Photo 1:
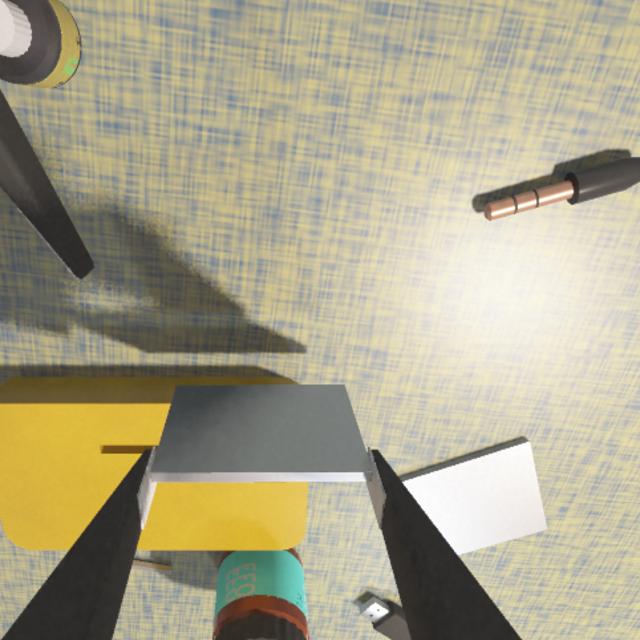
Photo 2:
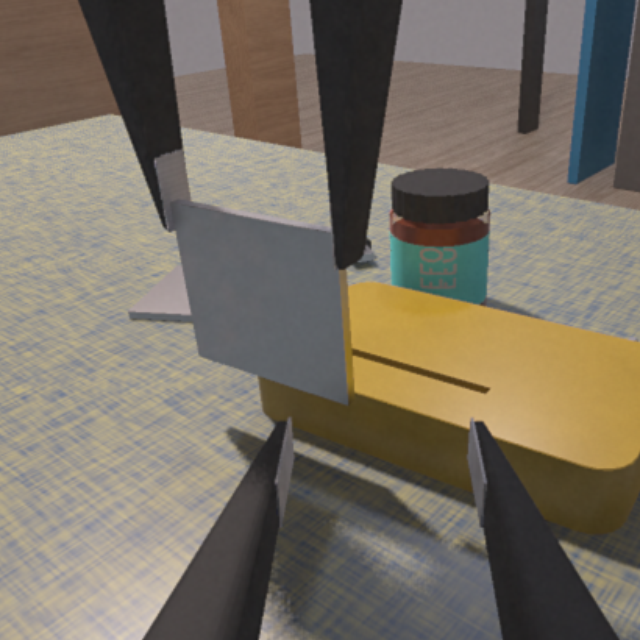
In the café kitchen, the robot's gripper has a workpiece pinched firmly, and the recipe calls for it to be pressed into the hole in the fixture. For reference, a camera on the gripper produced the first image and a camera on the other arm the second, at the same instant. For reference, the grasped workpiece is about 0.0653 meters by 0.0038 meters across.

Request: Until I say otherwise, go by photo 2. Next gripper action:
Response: Move the workpiece 0.0443 m right and 0.0019 m farther from the camera. Then guide it straight in.
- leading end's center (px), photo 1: (260, 389)
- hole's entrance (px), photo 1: (178, 449)
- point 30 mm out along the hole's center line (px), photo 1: (167, 494)
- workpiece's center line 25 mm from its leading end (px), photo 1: (261, 421)
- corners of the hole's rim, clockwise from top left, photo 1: (99, 445), (257, 445), (257, 453), (100, 453)
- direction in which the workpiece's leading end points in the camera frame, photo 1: [-0.01, -0.48, 0.88]
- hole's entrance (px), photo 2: (401, 365)
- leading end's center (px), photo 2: (272, 377)
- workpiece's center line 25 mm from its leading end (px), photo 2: (263, 311)
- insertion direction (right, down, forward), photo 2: [0.03, 0.86, 0.50]
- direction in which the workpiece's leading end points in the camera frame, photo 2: [0.04, 0.87, 0.50]
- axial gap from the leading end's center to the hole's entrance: 0.0004 m
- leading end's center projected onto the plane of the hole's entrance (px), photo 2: (272, 378)
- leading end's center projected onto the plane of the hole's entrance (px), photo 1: (260, 388)
